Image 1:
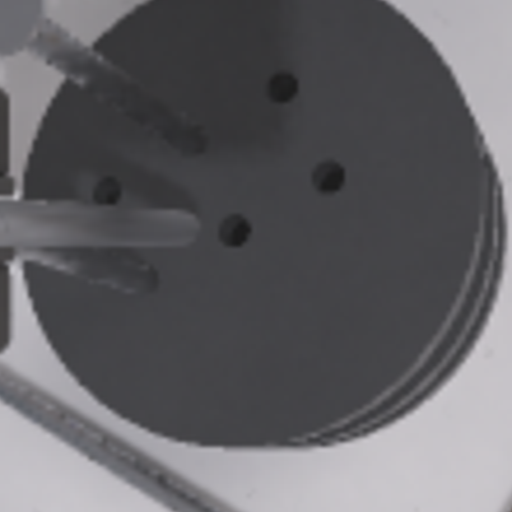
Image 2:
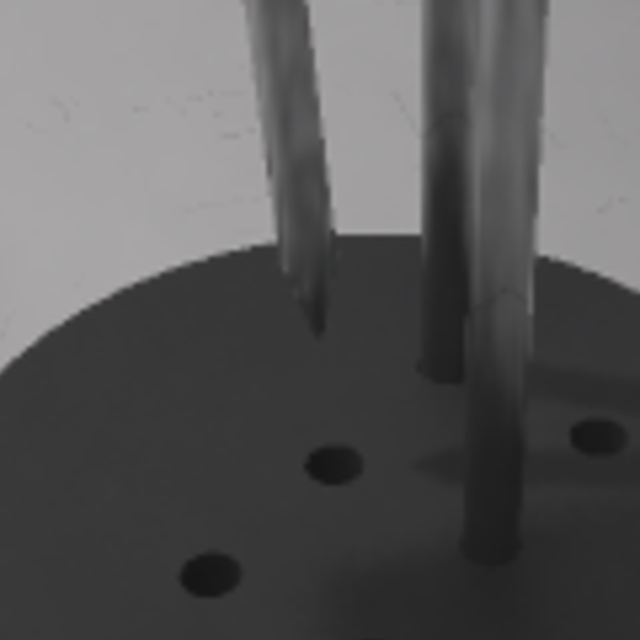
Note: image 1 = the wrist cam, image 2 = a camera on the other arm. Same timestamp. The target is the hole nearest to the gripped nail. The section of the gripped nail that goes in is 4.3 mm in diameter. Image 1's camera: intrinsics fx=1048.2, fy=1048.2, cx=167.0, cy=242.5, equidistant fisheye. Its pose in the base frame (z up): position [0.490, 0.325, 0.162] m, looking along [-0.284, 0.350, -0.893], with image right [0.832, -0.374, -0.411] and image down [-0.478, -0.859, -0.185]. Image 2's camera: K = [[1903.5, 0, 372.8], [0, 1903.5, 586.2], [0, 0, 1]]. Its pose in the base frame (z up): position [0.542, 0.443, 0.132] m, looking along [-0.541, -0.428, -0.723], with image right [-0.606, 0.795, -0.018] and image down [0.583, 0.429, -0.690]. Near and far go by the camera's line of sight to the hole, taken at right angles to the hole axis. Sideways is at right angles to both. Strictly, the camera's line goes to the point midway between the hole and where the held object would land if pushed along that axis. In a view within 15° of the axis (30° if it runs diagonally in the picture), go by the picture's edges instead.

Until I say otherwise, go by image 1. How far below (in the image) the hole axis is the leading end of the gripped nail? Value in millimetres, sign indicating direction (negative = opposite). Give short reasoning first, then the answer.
Tip at (202, 229), hole at (234, 230)
Gap along the axis ≈ 11.3 mm
Pushed straight in, it lands at (233, 245)
Its miss has a component of 13.3 px toward the bottom of the picture
Scale that way ≈ 7.33 px/mm
Offset = 13.3 / 7.33 = 1.8 mm
Final answer: 1.8

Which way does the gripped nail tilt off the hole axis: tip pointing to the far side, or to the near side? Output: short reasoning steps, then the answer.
Tip at (202, 229)
30 mm back along its center line: (87, 225)
If it were straight, that would be at (88, 170)
The difference has a component of 21.7 px to the near side
At about 8.43 px/mm, that's 21.7 / 8.43 = 2.6 mm
Its tail end leans asin(2.6 / 30) = 5° that way, so its tip points to the far side
Final answer: Far side

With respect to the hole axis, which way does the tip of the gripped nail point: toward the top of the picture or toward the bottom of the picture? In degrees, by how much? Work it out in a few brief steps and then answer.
Tip at (202, 229)
30 mm back along its center line: (87, 225)
If it were straight, that would be at (88, 170)
The difference has a component of 48.4 px toward the bottom of the picture
At about 9.91 px/mm, that's 48.4 / 9.91 = 4.9 mm
Its tail end leans asin(4.9 / 30) = 9° that way, so its tip points toward the top of the picture
Final answer: Up, 9 degrees
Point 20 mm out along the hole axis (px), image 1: (175, 198)
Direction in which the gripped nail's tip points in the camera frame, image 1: [0.41, 0.00, 0.91]
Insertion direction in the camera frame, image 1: [0.41, 0.18, 0.89]
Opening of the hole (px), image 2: (334, 464)
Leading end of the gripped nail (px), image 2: (318, 336)
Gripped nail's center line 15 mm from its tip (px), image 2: (294, 148)
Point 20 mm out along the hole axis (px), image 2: (325, 256)
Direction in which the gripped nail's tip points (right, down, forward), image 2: [0.10, 0.80, 0.60]
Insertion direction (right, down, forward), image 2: [0.02, 0.69, 0.72]
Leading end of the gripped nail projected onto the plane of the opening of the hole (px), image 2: (324, 449)
